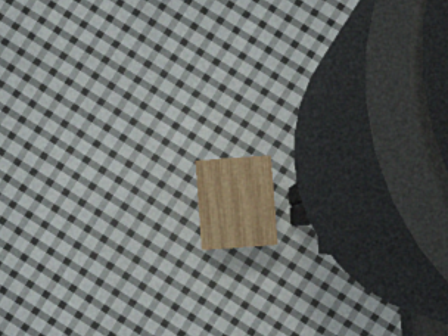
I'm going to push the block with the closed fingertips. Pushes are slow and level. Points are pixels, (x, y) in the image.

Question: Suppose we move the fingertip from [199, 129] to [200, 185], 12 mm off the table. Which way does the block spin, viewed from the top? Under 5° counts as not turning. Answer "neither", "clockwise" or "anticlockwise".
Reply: anticlockwise

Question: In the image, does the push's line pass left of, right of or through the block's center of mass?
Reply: Left of it

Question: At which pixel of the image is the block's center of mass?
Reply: [232, 207]
